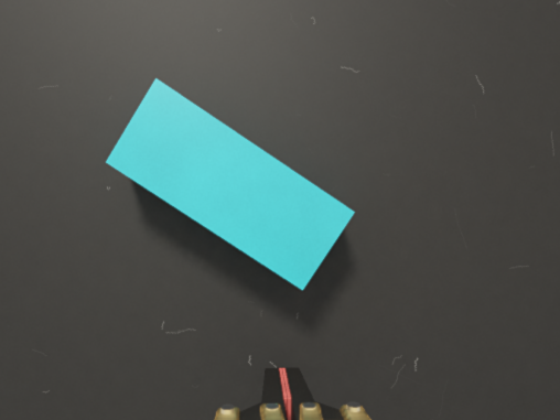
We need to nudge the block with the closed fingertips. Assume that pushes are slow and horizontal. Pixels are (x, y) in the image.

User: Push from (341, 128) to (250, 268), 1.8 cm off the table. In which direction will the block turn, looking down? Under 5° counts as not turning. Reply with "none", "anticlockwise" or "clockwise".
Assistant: clockwise
